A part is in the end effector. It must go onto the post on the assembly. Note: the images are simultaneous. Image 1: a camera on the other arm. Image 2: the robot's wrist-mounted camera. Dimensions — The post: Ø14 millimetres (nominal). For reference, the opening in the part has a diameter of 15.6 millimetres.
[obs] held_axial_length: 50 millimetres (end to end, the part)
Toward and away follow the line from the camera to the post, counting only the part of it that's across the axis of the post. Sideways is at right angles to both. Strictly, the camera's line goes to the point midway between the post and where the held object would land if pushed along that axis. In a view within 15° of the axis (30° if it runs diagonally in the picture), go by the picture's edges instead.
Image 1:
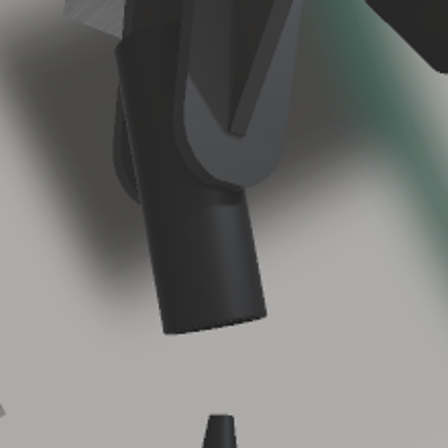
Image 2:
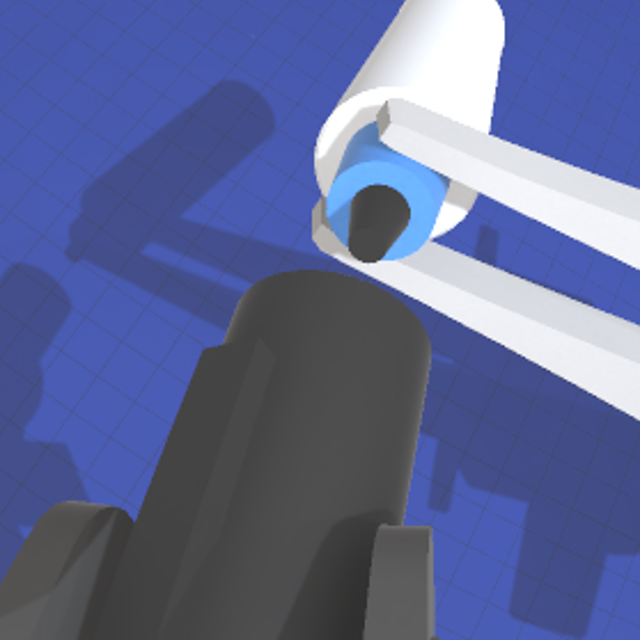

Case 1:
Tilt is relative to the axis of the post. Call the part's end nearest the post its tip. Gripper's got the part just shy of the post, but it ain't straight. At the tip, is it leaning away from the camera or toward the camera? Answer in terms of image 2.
Toward
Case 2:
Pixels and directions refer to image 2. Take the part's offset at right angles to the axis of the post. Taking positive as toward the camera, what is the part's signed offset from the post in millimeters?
-1.9 mm
